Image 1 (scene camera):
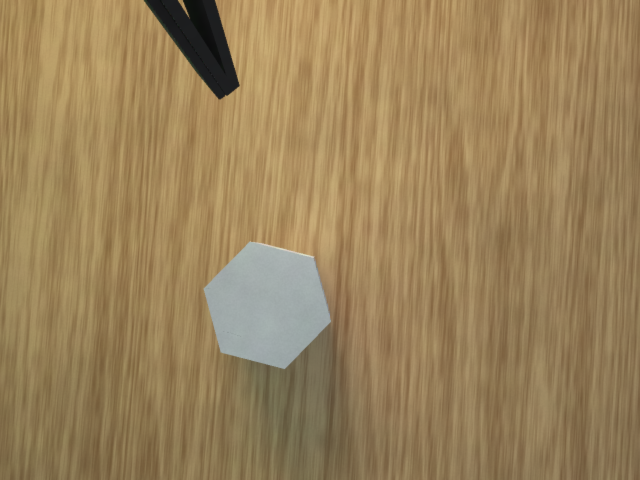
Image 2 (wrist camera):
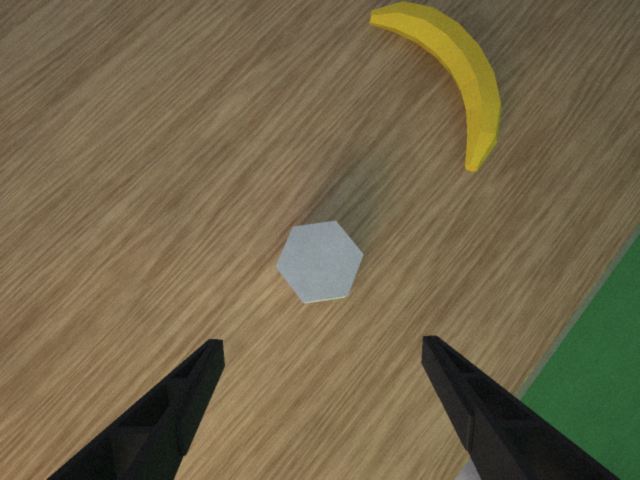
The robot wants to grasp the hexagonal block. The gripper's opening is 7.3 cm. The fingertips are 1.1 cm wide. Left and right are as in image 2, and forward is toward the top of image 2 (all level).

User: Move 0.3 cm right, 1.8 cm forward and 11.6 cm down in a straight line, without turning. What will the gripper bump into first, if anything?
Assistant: Nothing
